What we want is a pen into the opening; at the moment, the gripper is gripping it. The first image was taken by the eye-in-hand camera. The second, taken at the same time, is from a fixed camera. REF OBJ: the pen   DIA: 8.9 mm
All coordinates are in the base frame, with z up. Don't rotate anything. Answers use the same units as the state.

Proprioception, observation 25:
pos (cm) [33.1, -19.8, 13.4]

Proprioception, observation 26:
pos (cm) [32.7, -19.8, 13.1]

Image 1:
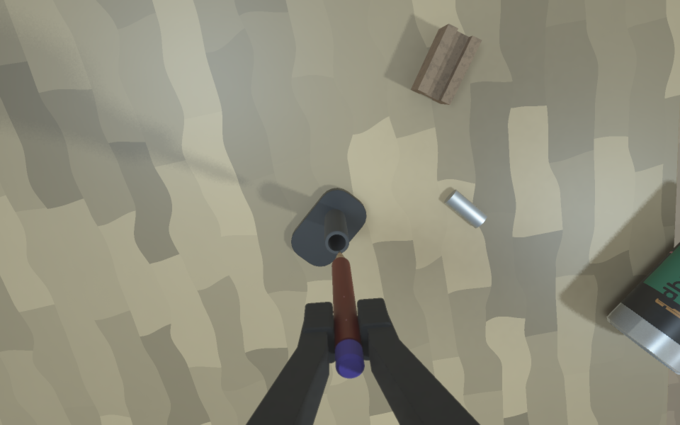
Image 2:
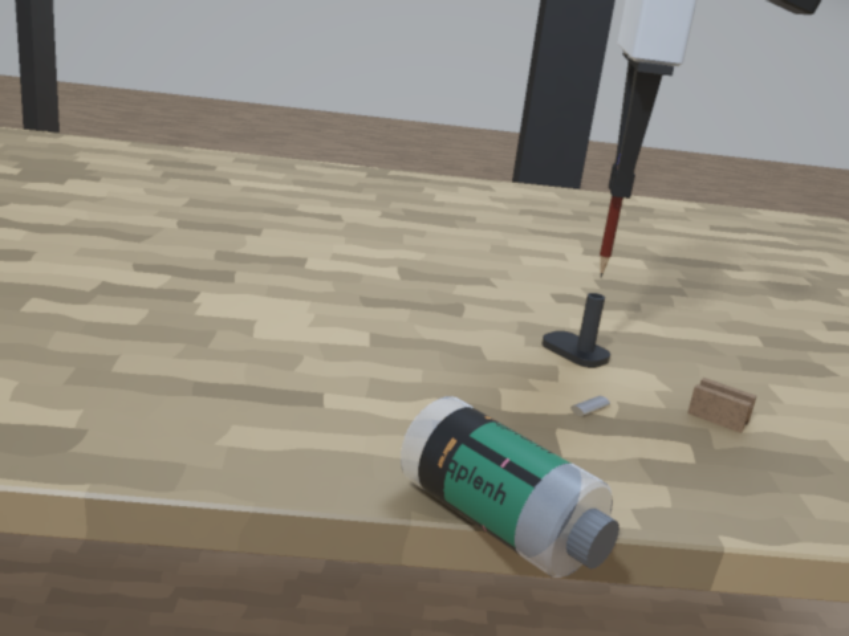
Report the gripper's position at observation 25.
[33.1, -19.8, 13.4]

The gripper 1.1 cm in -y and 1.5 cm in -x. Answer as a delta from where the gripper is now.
[-1.5, -1.1, 0.0]
